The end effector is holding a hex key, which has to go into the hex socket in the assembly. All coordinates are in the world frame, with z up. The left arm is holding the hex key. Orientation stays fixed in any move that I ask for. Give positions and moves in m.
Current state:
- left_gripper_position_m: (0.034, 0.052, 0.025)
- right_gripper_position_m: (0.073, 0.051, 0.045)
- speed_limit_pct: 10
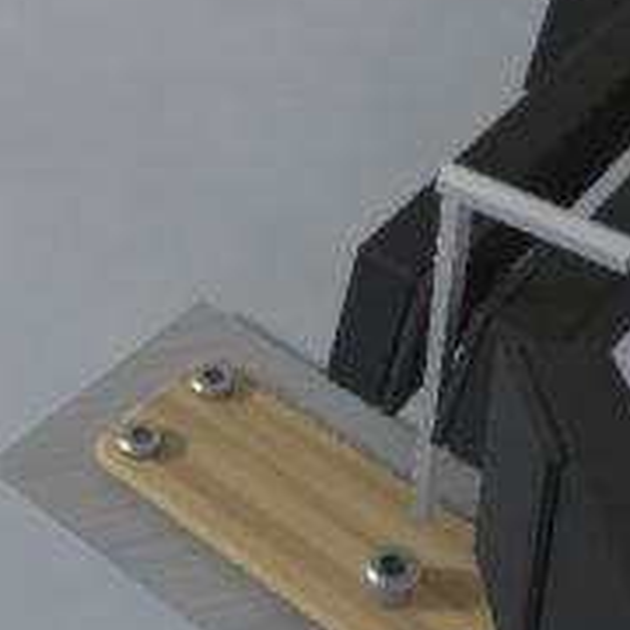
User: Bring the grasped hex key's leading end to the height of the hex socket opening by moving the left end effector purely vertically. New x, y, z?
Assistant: (0.034, 0.052, 0.016)

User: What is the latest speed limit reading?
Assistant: 10%
